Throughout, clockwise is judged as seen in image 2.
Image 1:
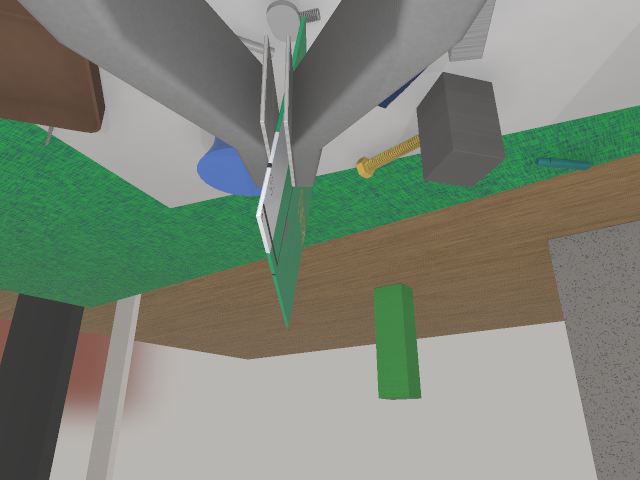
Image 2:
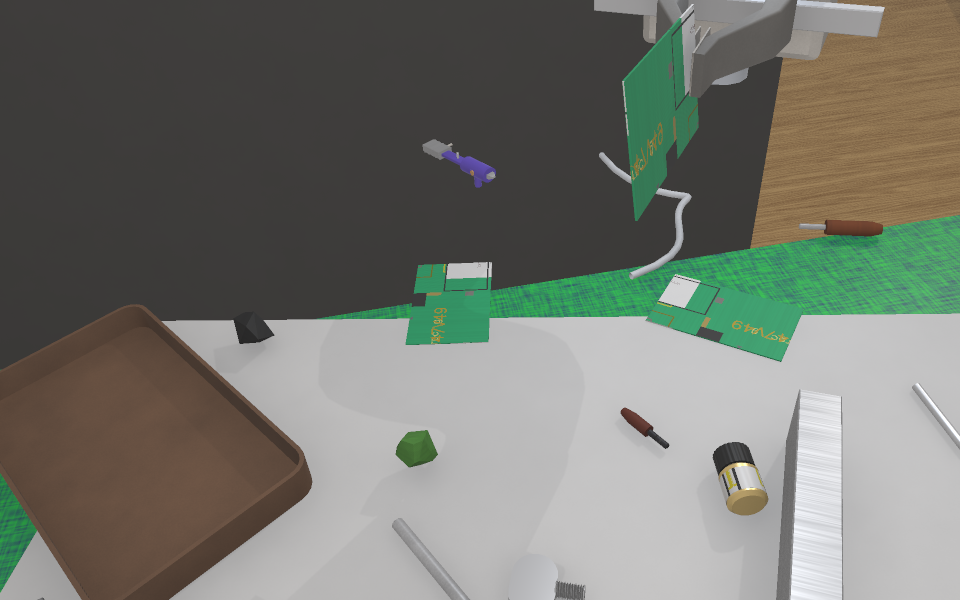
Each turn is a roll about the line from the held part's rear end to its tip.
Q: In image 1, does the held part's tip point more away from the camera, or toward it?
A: away
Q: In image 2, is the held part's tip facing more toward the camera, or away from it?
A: toward
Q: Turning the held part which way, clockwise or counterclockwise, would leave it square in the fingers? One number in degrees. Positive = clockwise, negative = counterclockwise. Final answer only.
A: 8
